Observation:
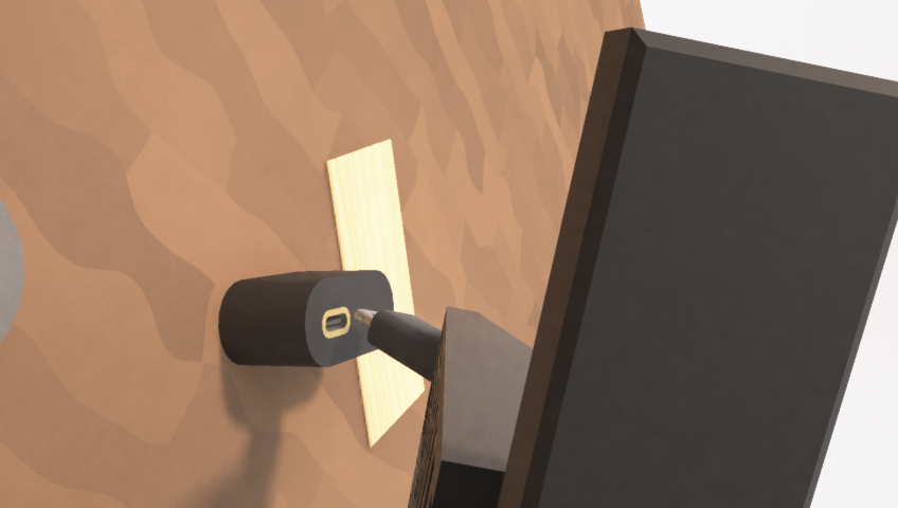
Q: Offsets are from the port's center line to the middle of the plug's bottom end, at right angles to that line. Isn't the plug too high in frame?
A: Yes
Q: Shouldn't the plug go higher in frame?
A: No
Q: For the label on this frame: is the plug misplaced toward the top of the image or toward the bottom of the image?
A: Top
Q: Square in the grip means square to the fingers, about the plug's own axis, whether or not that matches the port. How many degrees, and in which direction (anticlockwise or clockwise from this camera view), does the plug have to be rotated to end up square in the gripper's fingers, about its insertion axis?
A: 11°, anticlockwise
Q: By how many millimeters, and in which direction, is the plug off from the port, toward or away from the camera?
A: 6.1 mm away from the camera
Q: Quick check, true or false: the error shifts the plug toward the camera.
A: False
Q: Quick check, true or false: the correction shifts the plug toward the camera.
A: True
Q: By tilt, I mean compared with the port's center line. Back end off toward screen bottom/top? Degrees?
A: Toward screen bottom, 20°
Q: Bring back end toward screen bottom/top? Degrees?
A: Toward screen top, 20°
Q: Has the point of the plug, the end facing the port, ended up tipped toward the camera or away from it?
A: Away from it
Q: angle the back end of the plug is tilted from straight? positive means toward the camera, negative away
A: +26°
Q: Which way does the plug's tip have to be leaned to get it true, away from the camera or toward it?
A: Toward
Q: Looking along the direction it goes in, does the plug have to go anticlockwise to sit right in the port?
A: Yes
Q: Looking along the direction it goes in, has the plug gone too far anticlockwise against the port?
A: No
